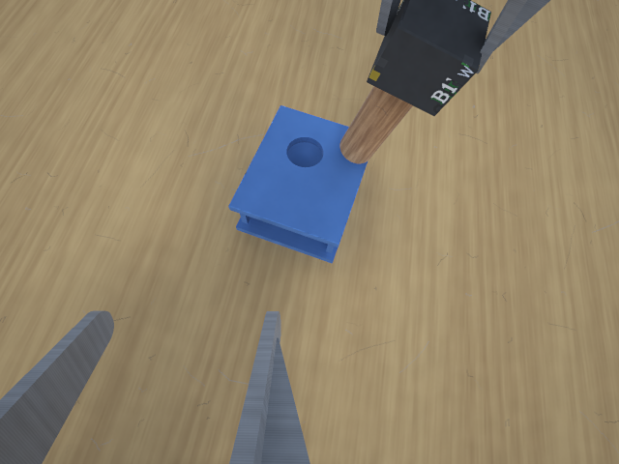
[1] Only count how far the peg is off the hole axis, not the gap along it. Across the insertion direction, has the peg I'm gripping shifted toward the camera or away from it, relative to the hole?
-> It has shifted away from the camera.
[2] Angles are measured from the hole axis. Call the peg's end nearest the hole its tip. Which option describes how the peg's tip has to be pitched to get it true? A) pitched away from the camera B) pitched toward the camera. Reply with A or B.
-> B
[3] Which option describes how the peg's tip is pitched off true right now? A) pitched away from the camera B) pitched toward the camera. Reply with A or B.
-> A
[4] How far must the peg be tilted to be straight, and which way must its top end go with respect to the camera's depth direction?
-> 3.5 degrees, top end away from the camera
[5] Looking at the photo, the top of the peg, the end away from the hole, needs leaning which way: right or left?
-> left
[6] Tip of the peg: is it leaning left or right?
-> Left.
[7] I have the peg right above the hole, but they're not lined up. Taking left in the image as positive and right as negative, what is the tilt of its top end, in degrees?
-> -11.8°
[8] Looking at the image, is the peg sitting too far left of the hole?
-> No
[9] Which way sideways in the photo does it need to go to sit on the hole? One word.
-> left
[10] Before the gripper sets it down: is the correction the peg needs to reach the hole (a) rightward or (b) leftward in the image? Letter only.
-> b
